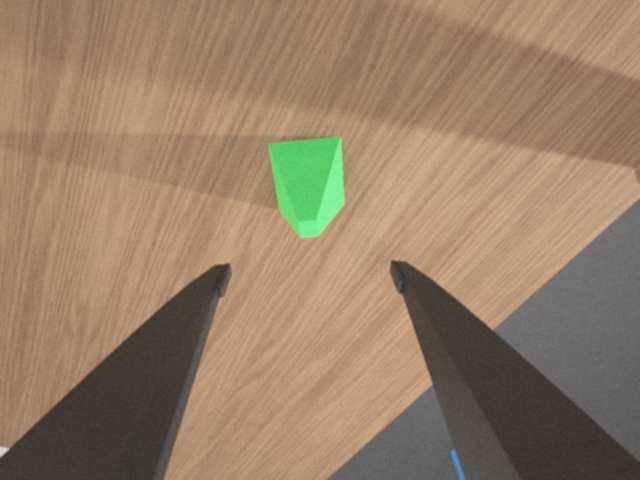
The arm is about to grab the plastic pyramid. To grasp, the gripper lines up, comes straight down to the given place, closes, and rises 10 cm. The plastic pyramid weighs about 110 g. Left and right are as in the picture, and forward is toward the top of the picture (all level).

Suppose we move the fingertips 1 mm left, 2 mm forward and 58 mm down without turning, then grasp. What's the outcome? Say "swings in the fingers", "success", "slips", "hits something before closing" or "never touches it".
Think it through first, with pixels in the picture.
Open fingertips: [249, 213] and [367, 211]
Their height above the table: 73 mm
Way in: clear.
The fingers overlap it by 23 mm from their tips.
Width at the pads: 21 mm
Once gripped, the pads press on it about 15° from head-on.
Weight: about 110 g
Center of mass: [308, 187], 1 mm horizontally from the middle of where it's gripped
The pads can hold that.
Answer: success

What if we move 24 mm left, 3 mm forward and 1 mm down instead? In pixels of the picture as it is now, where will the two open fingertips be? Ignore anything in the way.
[179, 263] and [339, 260]

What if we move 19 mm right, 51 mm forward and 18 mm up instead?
[255, 169] and [473, 167]

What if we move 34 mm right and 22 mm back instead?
[307, 303] and [453, 300]

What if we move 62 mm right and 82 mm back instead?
[356, 381] and [478, 377]

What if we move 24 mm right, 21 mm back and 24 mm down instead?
[289, 274] and [418, 272]

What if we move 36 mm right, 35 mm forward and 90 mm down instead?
[309, 145] and [418, 144]

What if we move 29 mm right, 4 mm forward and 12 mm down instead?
[295, 246] and [443, 243]
